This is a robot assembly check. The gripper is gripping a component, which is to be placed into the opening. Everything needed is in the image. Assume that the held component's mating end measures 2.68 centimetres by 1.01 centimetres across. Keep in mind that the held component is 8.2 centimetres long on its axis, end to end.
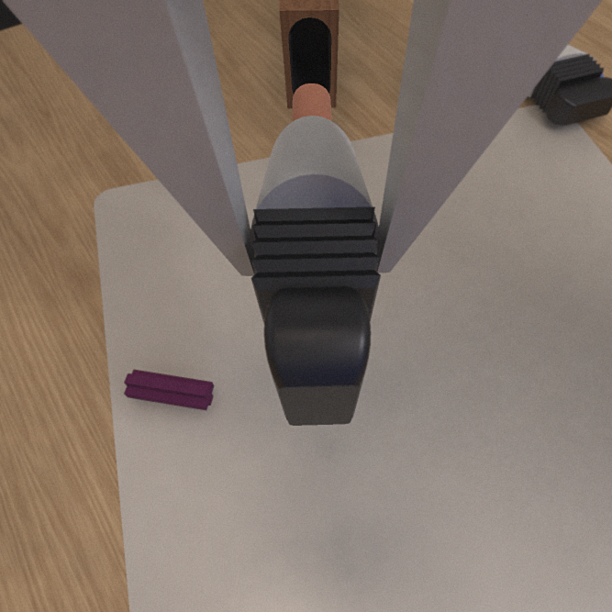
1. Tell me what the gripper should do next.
It's lined up and straight, so slide it straight in.

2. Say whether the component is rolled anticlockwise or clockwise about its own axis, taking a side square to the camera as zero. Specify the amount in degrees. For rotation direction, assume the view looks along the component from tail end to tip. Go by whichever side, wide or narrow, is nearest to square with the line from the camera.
0.0 degrees
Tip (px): (312, 121)
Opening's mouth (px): (310, 64)
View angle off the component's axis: 44.5 degrees
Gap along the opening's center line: 22.4 mm
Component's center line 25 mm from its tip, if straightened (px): (314, 194)
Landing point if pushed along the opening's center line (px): (310, 64)
